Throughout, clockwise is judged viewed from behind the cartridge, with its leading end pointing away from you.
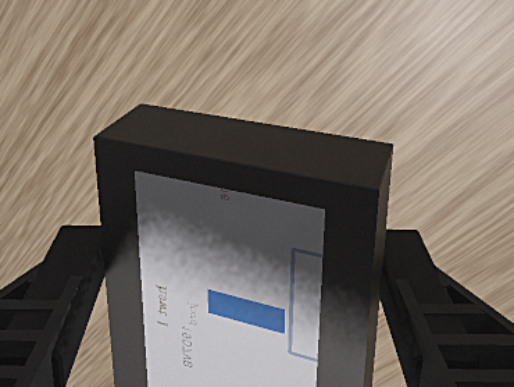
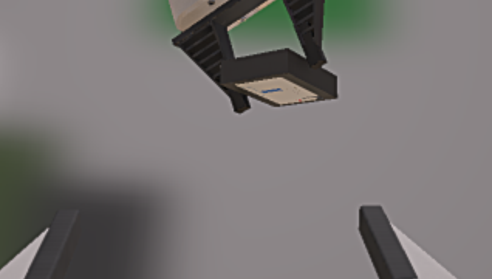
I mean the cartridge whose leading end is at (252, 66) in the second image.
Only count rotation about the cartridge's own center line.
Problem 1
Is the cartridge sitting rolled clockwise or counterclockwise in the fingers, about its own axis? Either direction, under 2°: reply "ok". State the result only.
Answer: counterclockwise

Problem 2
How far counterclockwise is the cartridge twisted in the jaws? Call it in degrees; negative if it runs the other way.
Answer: 21

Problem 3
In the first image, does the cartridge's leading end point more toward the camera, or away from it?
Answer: toward
